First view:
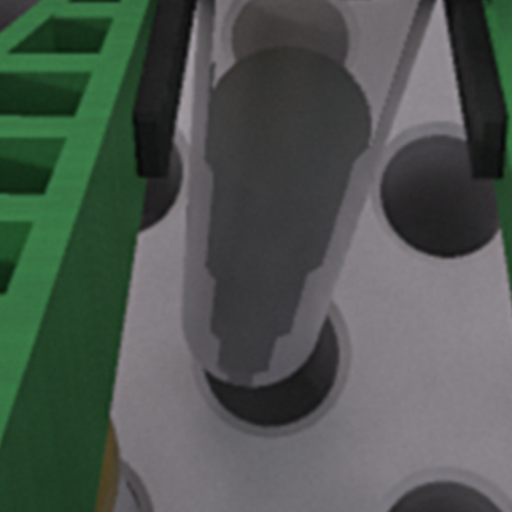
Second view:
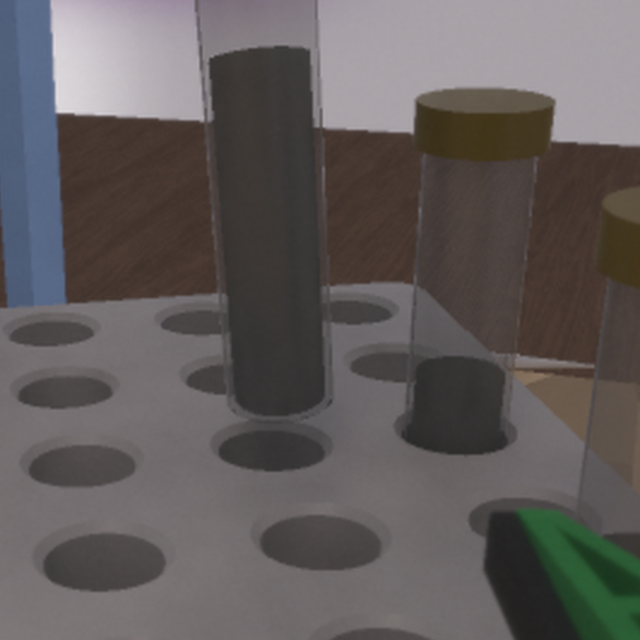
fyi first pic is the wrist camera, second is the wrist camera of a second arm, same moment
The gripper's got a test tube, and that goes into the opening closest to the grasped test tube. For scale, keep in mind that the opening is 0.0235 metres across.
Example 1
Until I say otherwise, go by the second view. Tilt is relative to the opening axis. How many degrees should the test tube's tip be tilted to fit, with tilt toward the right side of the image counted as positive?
-5°

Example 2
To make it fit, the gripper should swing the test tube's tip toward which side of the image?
Left

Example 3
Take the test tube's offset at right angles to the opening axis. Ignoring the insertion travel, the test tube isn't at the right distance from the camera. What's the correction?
Move it farther from the camera.

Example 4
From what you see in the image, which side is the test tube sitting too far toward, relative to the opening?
The right
